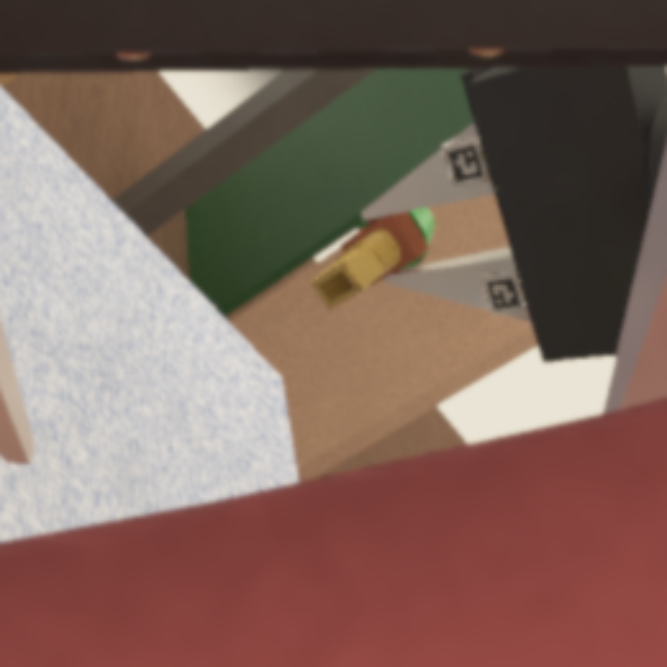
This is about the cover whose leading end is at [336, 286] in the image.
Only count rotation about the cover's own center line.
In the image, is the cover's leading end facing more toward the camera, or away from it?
Toward

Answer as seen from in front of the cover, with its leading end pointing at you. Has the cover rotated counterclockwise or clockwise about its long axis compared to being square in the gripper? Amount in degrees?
Counterclockwise, 16.1 deg
